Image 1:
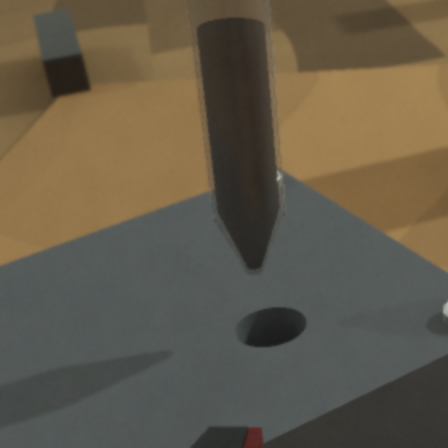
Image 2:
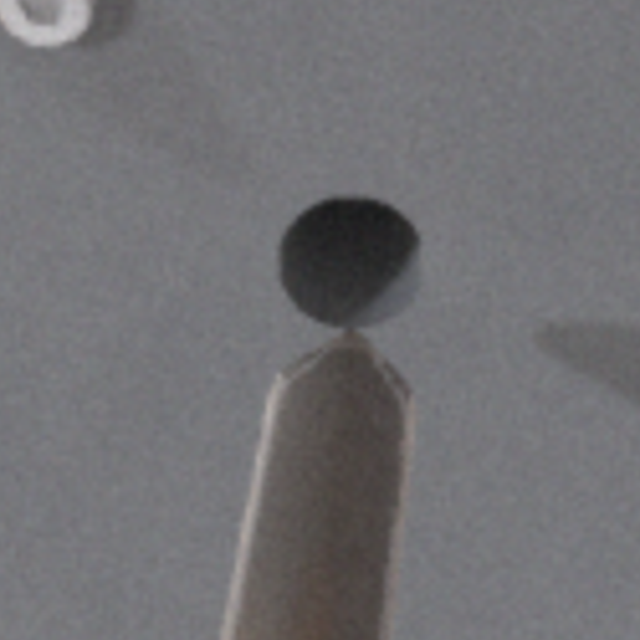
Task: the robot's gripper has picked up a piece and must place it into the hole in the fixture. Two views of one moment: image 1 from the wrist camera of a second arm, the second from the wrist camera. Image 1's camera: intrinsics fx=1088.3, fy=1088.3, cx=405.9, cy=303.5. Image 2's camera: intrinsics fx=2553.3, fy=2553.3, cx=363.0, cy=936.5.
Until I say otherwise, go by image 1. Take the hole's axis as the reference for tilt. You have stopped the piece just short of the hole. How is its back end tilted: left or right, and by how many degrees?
Right, 4°
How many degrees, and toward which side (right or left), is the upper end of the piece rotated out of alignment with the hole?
4° to the right
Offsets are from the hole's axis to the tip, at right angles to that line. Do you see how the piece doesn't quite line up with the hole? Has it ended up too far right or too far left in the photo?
It's ended up too far left.
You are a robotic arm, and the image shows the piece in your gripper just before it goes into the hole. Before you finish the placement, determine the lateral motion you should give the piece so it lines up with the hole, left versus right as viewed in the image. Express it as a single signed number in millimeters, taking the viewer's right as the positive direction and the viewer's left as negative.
+0.7 mm
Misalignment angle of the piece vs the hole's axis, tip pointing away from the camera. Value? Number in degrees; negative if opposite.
-1
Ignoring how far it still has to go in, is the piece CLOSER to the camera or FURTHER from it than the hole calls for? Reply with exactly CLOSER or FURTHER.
FURTHER
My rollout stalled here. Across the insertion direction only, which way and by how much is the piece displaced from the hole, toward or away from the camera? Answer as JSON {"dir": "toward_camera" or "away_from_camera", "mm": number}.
{"dir": "away_from_camera", "mm": 1.1}
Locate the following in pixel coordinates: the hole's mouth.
[270, 326]
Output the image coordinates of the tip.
[255, 270]
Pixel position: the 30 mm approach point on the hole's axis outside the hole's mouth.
[234, 131]
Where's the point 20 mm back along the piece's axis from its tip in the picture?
[241, 135]
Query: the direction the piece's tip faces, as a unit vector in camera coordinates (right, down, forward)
[0.02, 0.86, 0.51]
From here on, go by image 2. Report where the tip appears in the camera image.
[351, 346]
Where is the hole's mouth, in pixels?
[351, 264]
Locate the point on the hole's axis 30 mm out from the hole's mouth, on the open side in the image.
[349, 508]
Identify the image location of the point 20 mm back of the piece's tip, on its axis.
[327, 508]
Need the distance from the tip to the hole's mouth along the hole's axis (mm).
8.8
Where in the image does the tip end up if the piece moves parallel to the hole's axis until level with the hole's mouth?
[352, 281]
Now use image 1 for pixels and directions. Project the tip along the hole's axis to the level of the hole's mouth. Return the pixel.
[264, 323]
